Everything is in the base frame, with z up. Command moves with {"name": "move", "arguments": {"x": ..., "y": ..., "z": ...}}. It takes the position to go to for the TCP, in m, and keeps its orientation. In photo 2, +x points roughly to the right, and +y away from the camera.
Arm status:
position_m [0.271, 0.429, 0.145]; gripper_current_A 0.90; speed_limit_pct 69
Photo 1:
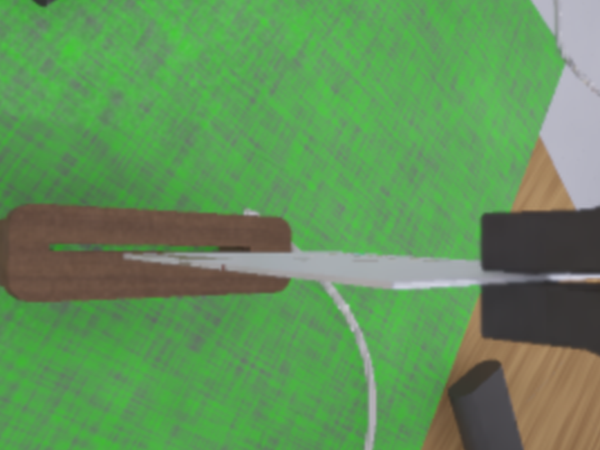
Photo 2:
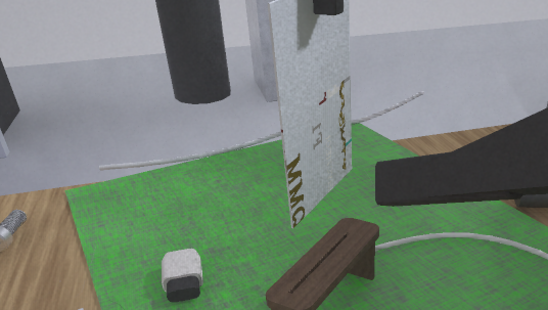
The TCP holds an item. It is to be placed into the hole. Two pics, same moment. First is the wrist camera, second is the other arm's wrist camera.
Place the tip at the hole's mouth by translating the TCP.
{"name": "move", "arguments": {"x": 0.268, "y": 0.427, "z": 0.111}}

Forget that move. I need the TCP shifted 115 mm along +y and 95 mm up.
{"name": "move", "arguments": {"x": 0.271, "y": 0.544, "z": 0.240}}

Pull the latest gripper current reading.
0.90 A
